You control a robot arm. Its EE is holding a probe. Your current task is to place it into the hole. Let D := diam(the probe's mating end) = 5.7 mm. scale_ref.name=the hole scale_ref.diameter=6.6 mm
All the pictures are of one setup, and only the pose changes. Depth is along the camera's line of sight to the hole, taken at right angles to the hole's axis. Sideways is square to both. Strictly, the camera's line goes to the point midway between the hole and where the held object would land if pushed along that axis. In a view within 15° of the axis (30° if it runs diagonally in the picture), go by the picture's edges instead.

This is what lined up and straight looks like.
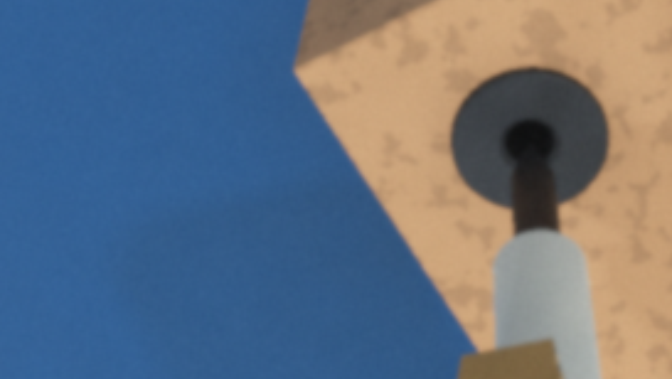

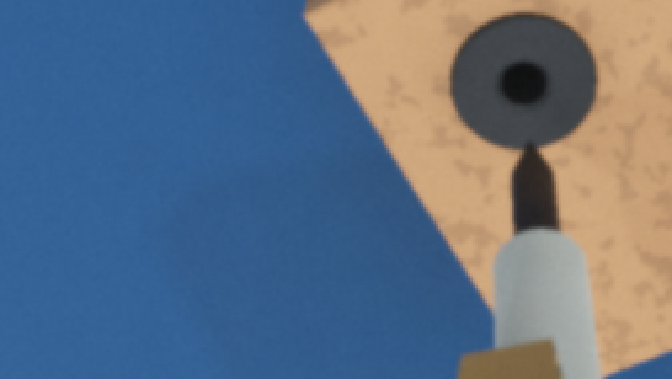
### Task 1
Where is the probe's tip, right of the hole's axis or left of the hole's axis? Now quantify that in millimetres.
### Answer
0.2 mm right

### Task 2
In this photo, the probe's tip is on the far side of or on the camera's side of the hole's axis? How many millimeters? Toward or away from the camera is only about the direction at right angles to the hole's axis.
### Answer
0.1 mm to the camera's side

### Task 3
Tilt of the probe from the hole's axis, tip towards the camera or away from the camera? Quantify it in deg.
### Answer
0 deg
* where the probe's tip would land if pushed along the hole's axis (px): (525, 86)
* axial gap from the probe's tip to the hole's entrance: 16.5 mm

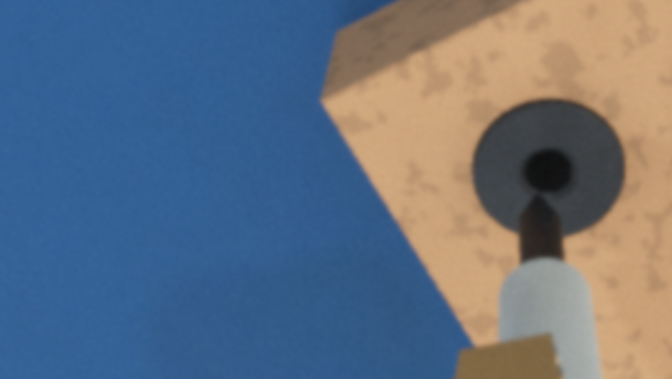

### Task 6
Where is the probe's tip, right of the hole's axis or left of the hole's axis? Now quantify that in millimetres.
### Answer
1.8 mm left

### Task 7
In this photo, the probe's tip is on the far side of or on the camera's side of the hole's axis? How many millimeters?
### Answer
1.6 mm to the far side

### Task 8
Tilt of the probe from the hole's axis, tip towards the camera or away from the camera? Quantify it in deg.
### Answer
3 deg away
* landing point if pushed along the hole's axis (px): (536, 186)
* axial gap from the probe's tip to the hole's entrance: 2.7 mm

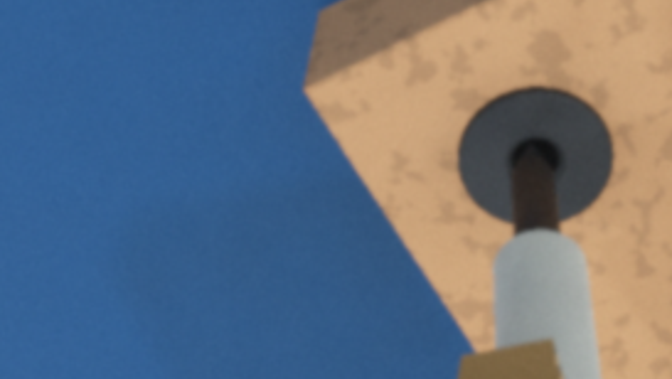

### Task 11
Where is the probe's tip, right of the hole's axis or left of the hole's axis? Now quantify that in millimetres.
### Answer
0.6 mm left

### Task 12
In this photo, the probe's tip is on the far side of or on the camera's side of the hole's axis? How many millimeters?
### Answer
3.4 mm to the camera's side

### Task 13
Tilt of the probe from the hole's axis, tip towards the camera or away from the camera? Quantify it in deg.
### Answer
0 deg
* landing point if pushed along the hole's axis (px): (529, 141)
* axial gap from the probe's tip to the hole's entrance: 1.2 mm

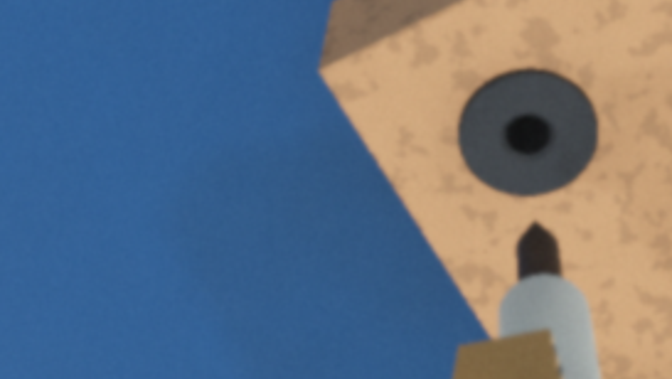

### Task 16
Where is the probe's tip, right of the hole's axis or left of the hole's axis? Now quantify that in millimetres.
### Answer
0.1 mm right

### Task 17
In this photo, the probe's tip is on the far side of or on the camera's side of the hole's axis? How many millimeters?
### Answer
1.6 mm to the far side

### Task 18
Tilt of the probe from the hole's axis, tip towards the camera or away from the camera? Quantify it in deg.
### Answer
10 deg away
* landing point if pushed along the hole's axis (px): (529, 147)
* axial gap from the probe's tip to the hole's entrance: 20.7 mm

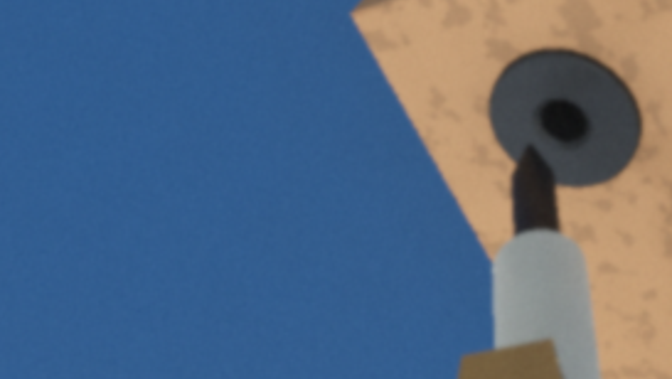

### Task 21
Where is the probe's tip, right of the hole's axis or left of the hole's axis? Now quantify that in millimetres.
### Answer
2.3 mm left

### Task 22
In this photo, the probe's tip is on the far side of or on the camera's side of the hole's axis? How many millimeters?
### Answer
2.4 mm to the far side

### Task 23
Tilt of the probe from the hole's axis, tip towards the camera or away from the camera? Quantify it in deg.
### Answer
13 deg away
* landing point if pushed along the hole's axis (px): (539, 129)
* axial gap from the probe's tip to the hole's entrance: 4.1 mm

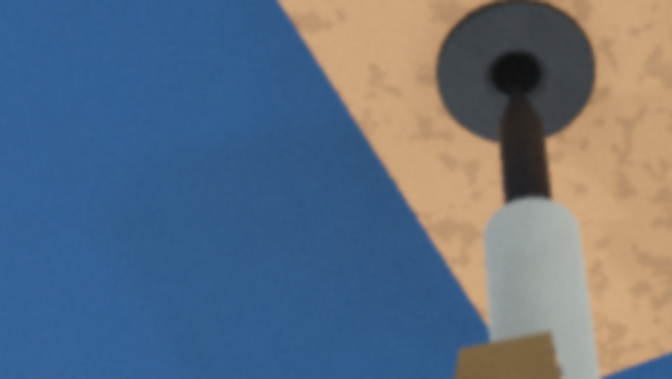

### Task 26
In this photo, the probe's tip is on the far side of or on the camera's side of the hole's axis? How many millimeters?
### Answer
1.3 mm to the camera's side

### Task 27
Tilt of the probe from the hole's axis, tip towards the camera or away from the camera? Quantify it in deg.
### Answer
6 deg towards
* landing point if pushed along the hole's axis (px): (515, 69)
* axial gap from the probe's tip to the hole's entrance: 4.7 mm

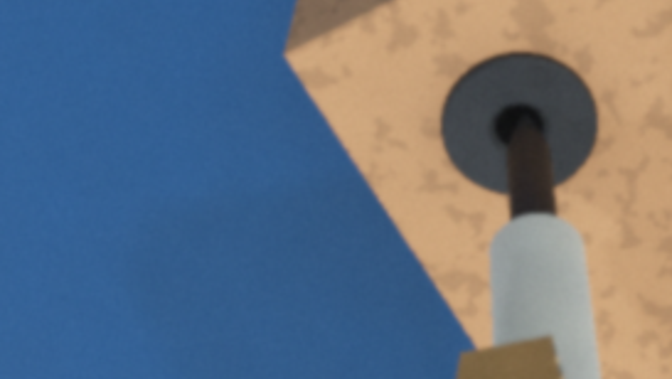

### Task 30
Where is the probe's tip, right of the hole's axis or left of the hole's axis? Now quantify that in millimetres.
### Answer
0.8 mm right

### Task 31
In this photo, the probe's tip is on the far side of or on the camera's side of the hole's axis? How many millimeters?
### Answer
3.2 mm to the camera's side

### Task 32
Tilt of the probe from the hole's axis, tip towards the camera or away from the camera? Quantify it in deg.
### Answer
4 deg towards
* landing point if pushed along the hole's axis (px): (524, 108)
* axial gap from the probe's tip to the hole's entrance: 2.4 mm
